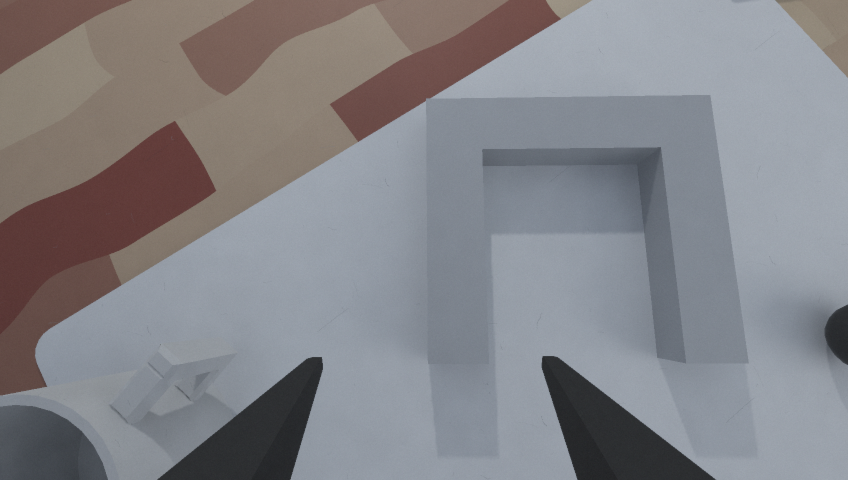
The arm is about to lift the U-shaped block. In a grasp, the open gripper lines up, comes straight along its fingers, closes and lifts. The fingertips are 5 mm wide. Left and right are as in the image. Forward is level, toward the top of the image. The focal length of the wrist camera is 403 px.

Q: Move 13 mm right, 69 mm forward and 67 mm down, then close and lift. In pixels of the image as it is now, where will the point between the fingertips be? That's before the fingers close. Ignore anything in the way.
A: [456, 198]

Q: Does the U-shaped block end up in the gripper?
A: No
